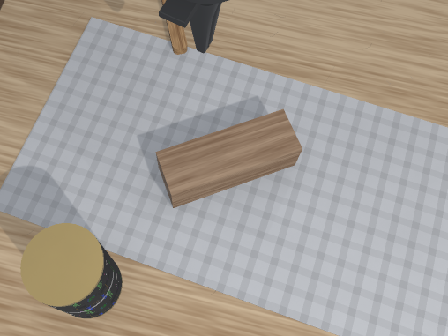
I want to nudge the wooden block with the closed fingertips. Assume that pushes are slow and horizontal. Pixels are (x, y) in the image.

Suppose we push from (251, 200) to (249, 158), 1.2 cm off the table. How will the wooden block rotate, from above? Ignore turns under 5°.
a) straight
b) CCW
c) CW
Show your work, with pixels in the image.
In the image, it goes mostly up.
The center of mass is at (228, 158). Projected to the push's height, it's at (227, 162).
The push's line passes right of the center of mass.
Pushing up, right of the center of mass, turns it counterclockwise.
Answer: b
